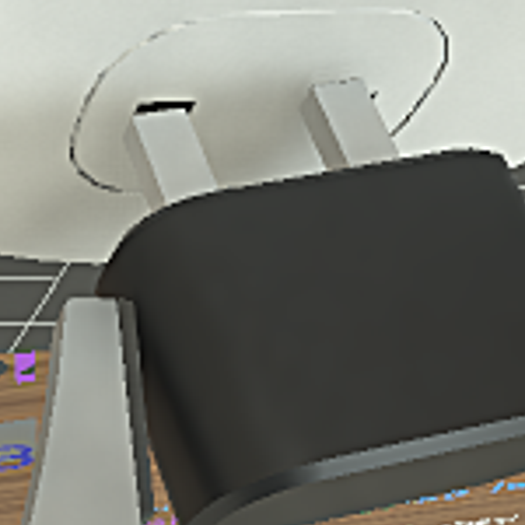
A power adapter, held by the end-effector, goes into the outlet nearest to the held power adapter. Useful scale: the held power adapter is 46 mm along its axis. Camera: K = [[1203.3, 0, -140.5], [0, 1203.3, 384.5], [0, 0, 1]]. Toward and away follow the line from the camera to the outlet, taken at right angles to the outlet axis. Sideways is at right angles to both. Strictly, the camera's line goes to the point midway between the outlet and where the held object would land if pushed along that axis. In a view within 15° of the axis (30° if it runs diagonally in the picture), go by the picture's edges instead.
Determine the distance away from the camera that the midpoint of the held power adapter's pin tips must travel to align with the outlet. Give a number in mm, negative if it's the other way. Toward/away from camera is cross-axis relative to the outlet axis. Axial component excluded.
+5.2

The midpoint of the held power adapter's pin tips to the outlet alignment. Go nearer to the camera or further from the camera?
Further

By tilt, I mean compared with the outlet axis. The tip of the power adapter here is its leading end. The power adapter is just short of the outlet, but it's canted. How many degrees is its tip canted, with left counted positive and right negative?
+6.4°

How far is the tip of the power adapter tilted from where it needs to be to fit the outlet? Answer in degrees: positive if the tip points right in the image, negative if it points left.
-6.4°

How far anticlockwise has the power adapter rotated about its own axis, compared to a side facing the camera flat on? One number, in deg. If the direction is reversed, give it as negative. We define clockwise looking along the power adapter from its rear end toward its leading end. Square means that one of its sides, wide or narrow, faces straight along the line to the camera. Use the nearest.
-32.9

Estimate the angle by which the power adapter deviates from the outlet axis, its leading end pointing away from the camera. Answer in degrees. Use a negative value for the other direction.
-5.9

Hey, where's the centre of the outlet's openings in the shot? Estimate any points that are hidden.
(252, 110)

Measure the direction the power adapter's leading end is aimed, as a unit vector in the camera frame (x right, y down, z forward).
[-0.24, -0.90, 0.37]

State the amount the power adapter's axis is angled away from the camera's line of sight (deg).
62.2°

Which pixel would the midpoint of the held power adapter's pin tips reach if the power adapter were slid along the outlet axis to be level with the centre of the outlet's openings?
(236, 89)
